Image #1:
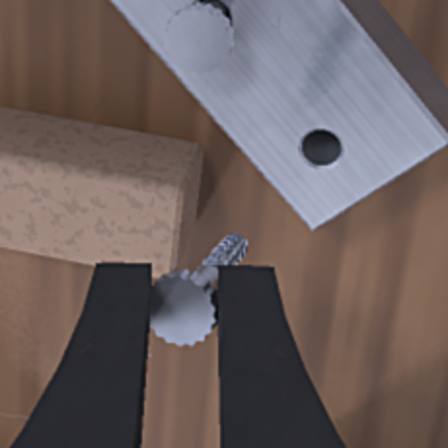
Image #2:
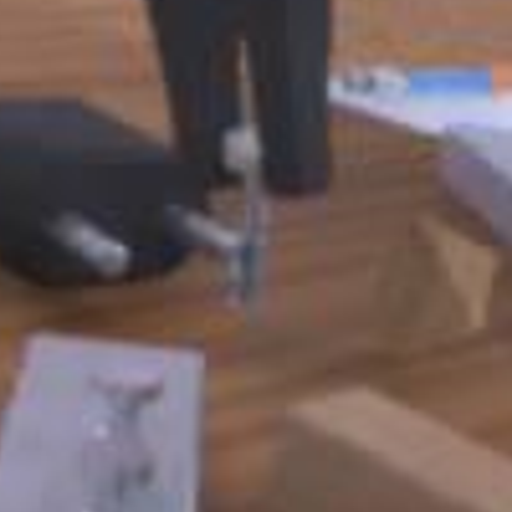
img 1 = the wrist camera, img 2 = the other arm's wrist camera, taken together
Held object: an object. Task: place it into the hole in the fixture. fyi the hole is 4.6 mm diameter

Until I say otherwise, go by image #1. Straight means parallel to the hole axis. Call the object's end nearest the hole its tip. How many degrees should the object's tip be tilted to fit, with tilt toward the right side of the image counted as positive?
-9°

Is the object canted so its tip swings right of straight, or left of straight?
Right

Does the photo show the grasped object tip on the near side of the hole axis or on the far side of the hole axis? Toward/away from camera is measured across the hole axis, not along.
far side

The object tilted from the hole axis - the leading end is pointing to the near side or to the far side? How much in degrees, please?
far side, 10°

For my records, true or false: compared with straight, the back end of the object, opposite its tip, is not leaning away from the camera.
True
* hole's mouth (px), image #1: (321, 149)
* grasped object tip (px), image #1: (235, 245)
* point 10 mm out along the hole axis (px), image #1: (311, 190)
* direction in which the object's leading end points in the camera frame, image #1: [0.30, -0.29, 0.91]
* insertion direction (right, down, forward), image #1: [0.19, -0.48, 0.86]
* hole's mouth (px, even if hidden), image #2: (131, 369)
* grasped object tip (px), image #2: (244, 301)
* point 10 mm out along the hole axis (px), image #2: (140, 284)
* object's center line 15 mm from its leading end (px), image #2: (254, 181)
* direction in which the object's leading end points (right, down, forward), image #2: [0.00, 0.81, 0.58]
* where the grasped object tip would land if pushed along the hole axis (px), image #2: (234, 378)
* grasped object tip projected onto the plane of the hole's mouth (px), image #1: (248, 205)
